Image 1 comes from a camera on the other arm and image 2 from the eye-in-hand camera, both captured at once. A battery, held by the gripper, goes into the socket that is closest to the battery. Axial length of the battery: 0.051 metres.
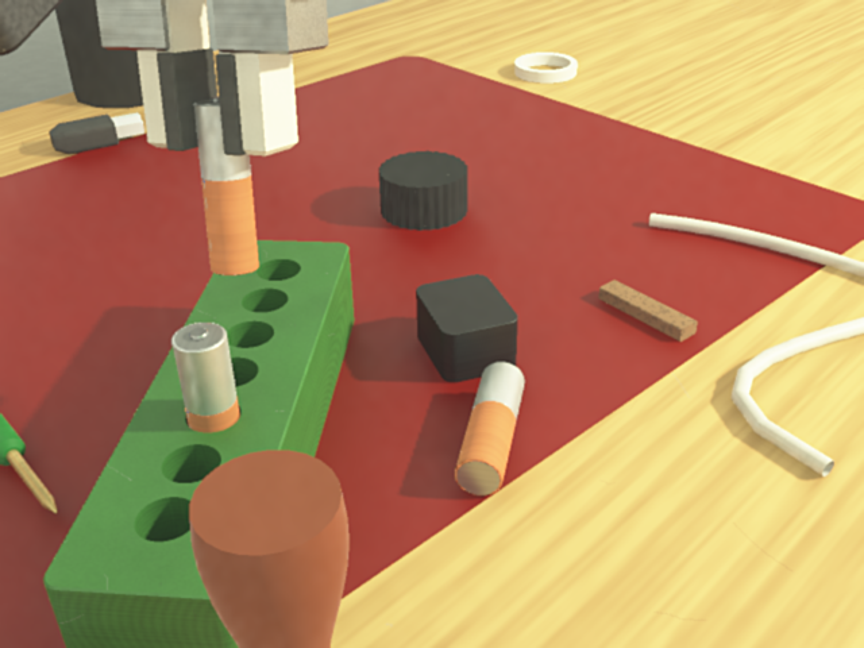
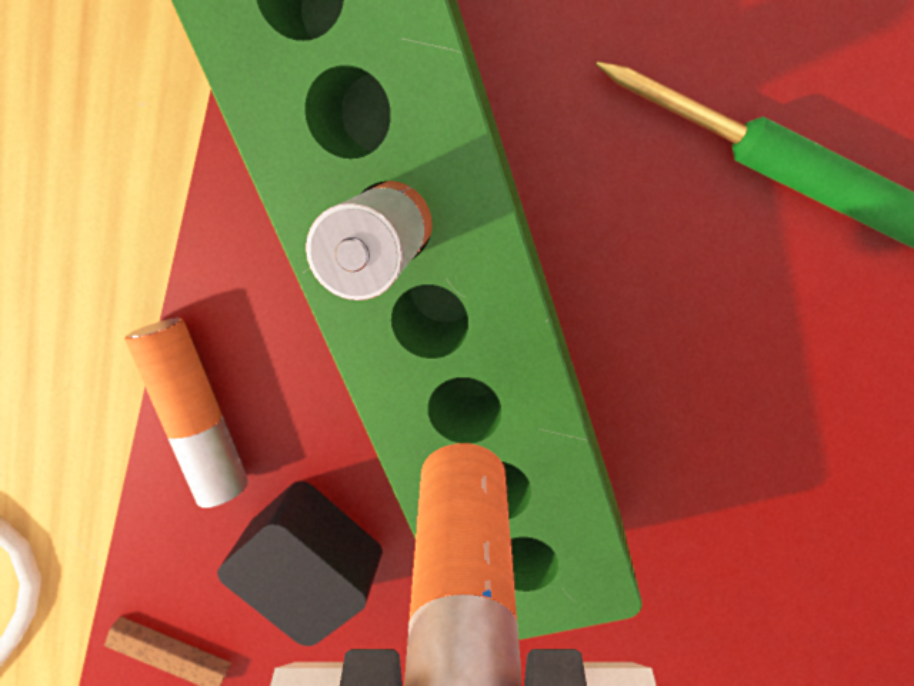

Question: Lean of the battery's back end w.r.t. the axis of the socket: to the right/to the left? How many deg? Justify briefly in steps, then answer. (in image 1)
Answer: Leading end at [234, 268]
30 mm back along its center line: [225, 171]
If it were straight, that would be at [221, 178]
The difference has a component of 5.5 px to the right
At about 3.51 px/mm, that's 5.5 / 3.51 = 1.6 mm
Its back end leans asin(1.6 / 30) = 3° that way, so its leading end points to the left
Final answer: right, 3°
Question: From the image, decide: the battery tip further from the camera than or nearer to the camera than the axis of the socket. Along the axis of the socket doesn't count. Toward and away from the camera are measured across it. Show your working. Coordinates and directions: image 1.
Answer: Image 1: leading end at [234, 268], socket at [249, 334]
Image 2: leading end at [463, 473], socket at [464, 411]
Let g be the gap along the axis, d the offset away from image 1's camera, and s the offset to the right in image 1
s ≈ -1.5 mm
In image 1 it looks 20.3 mm out along the axis: 0.84 g + 0.54 d = 20.3
In image 2 it looks 1.9 mm across the axis (right is positive): 0.75 d - 0.66 s = 1.9
Solving: g = 23.4 mm, d = 1.2 mm
Final answer: further
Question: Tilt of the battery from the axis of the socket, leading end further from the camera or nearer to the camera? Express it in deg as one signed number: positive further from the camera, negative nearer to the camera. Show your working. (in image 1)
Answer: If it were straight, the battery would be seen about 61° from end-on
It's seen about 73° from end-on
Its back end leans 73 - 61 = 12° further from the camera, so its leading end points nearer to the camera
Final answer: -12
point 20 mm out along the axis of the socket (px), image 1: [241, 279]
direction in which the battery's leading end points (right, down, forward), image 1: [0.02, 0.94, 0.35]
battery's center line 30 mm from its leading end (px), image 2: [463, 638]
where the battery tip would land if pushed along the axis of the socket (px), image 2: [473, 411]
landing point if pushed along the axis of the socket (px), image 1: [244, 332]
